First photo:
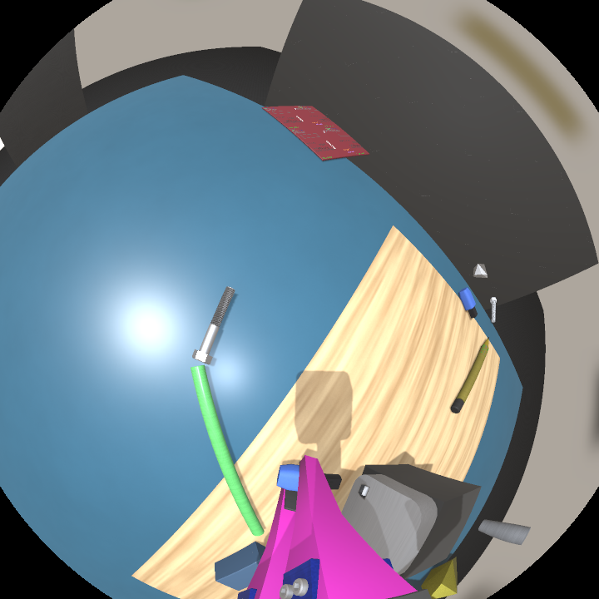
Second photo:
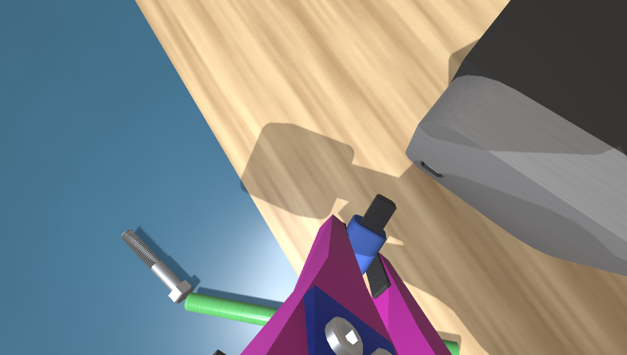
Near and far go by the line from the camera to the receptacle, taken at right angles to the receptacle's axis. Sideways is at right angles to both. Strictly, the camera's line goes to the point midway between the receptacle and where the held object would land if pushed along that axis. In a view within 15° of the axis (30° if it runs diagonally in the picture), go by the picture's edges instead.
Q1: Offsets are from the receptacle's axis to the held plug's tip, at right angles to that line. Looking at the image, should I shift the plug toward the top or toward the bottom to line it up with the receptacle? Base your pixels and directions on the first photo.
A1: Shift it toward the bottom of the image.
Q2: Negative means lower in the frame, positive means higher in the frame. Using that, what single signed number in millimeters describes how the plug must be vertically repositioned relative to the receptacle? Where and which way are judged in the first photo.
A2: -6.4 mm
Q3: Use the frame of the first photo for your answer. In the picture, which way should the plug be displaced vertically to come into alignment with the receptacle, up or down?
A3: Down
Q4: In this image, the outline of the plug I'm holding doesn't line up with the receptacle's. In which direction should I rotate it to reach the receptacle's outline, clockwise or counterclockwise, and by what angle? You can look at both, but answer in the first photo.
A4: Counterclockwise, 11°.
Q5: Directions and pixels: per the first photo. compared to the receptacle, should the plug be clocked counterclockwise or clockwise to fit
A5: counterclockwise
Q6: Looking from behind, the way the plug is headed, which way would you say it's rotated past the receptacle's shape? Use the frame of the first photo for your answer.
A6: Clockwise.
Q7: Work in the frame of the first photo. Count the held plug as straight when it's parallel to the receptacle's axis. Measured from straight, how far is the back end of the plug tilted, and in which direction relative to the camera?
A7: 15°, away from the camera
